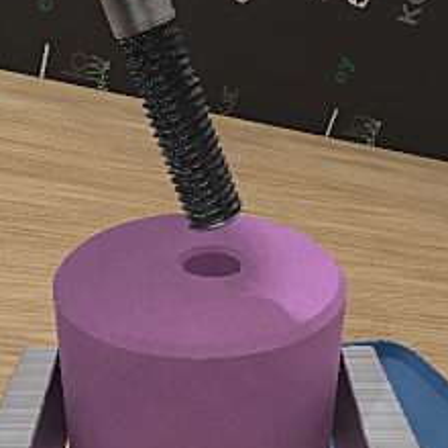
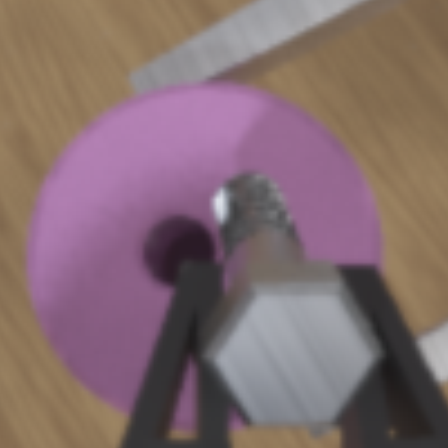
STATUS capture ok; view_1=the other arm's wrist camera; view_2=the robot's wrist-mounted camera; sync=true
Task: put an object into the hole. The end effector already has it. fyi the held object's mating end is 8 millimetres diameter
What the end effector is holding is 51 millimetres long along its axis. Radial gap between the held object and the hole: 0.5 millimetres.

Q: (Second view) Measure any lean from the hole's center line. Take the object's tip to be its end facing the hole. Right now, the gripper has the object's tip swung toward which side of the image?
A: Left
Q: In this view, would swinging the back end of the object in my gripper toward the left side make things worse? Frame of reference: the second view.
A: No
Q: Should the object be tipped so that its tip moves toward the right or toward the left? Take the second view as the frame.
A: Its tip should move toward the right.
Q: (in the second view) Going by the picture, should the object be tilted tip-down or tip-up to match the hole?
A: tip-down
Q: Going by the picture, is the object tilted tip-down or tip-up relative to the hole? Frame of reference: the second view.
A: tip-up
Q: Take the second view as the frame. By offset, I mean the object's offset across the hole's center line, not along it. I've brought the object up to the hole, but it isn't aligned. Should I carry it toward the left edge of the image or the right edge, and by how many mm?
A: The left edge, 8.8 mm
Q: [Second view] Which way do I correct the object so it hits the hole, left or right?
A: left
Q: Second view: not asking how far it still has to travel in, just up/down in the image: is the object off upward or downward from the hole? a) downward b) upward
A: b
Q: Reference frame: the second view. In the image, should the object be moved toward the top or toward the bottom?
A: Bottom
